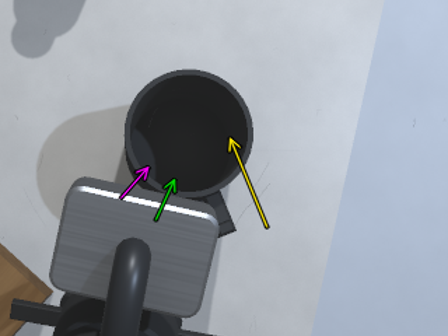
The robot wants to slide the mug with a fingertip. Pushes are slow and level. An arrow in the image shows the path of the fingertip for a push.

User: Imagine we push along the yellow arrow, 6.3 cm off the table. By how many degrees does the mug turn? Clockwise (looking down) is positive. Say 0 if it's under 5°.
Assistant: -22

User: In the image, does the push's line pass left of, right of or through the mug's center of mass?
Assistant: Right of it

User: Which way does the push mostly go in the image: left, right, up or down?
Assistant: up
